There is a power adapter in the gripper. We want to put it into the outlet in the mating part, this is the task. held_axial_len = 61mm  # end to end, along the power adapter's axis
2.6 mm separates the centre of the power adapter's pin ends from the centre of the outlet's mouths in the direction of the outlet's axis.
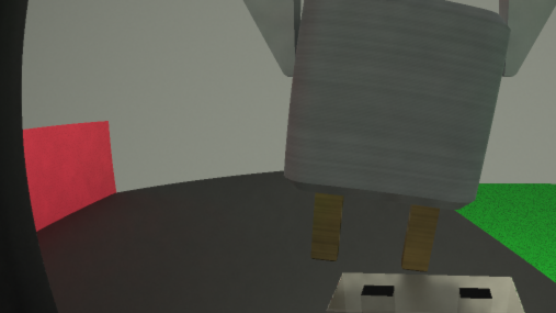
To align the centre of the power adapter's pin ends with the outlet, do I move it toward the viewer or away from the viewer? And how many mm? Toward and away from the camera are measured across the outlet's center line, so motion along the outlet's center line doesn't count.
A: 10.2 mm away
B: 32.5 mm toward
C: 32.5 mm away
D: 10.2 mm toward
D
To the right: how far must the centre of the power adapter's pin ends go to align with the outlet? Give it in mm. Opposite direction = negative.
13.3
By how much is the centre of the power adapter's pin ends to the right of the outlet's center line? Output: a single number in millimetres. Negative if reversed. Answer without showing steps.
-13.3
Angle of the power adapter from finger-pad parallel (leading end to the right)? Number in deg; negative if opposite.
-8.9
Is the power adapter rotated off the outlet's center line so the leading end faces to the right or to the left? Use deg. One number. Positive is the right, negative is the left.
-8.9
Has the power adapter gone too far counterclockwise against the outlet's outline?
Yes
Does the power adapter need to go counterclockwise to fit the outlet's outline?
No
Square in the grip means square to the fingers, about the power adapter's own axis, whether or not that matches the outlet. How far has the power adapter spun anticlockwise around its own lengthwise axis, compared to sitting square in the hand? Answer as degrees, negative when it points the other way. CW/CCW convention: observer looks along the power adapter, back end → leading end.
-0.1
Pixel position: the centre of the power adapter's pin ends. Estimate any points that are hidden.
(369, 262)
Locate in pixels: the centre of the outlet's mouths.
(426, 291)
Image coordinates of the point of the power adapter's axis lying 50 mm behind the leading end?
(401, 50)
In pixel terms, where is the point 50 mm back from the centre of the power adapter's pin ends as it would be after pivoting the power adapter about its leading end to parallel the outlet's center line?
(364, 48)
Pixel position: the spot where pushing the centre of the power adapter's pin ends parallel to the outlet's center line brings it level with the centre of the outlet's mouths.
(369, 272)
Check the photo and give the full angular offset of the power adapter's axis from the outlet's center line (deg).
8.9 degrees
